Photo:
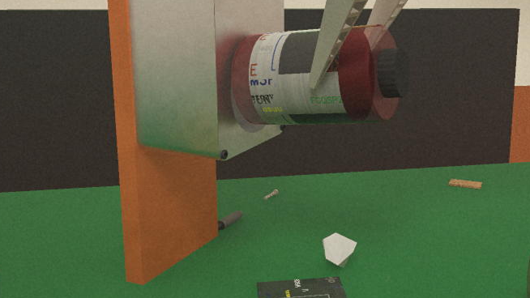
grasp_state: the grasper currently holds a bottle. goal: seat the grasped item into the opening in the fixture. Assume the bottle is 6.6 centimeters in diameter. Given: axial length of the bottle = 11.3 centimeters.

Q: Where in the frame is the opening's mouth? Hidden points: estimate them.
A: (256, 84)

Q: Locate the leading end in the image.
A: (254, 79)

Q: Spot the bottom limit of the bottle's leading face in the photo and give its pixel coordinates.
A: (255, 122)

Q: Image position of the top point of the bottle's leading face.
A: (253, 37)

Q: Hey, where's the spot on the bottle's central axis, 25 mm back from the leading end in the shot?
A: (284, 78)

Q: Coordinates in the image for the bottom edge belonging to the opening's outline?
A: (252, 132)

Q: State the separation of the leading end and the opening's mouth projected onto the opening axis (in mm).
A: 4.0 mm

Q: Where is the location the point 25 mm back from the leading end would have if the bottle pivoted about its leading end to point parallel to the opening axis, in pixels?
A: (285, 82)

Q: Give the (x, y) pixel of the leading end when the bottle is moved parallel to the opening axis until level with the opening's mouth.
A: (249, 79)

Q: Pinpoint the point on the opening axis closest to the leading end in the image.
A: (261, 84)

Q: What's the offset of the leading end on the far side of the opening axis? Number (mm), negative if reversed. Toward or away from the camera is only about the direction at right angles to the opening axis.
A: -11.2

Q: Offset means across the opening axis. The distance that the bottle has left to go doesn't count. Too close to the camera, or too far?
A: Too close.

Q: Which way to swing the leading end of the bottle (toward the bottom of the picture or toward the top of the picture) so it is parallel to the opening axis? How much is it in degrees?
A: up, 6.9 degrees

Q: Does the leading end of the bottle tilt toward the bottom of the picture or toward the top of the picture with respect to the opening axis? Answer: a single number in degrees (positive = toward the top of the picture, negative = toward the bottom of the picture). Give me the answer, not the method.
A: -6.9

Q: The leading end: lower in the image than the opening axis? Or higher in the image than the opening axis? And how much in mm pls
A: higher, 2.9 mm

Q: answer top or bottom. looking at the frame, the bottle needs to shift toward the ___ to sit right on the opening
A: bottom
